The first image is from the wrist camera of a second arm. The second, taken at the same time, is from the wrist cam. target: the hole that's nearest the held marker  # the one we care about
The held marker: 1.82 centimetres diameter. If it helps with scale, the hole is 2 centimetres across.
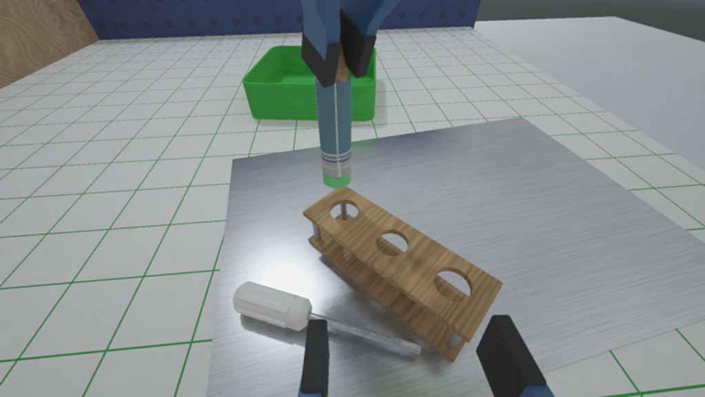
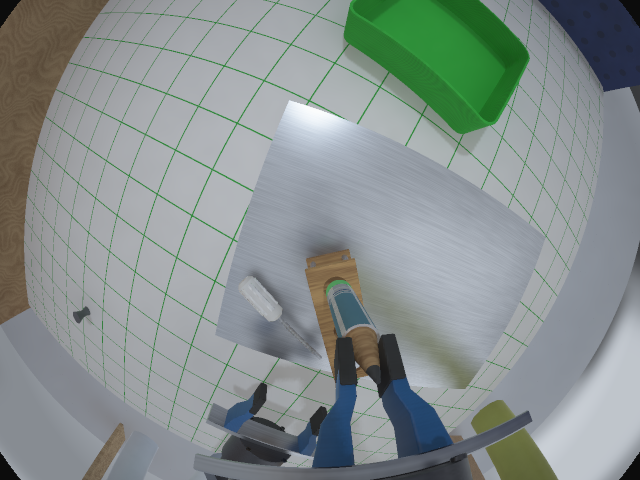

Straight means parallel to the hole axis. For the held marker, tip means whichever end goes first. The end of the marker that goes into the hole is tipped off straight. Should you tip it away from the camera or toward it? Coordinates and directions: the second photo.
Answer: toward
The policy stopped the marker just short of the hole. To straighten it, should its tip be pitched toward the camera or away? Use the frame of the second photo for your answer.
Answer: Its tip should be pitched toward the camera.
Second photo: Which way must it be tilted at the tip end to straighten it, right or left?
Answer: right
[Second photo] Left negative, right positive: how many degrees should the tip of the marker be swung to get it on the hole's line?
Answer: 3°
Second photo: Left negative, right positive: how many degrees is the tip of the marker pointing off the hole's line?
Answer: -3°
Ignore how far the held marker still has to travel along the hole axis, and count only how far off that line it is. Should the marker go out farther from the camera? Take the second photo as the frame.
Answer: Yes
